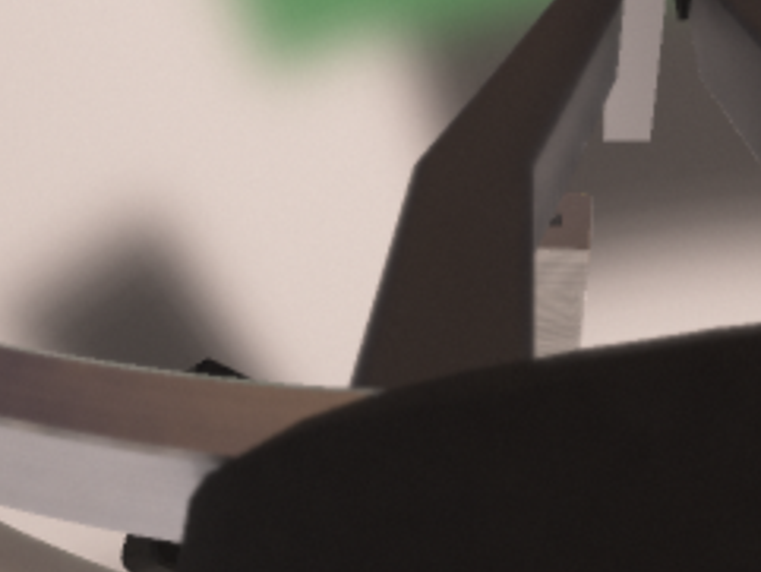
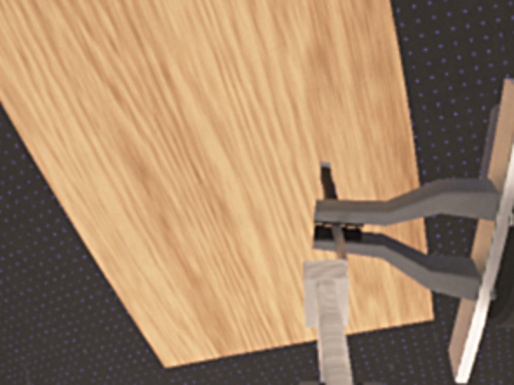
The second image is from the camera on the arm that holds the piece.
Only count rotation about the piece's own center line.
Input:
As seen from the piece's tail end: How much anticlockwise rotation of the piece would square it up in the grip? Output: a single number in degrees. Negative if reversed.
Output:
-4
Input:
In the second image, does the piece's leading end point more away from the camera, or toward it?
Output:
Away
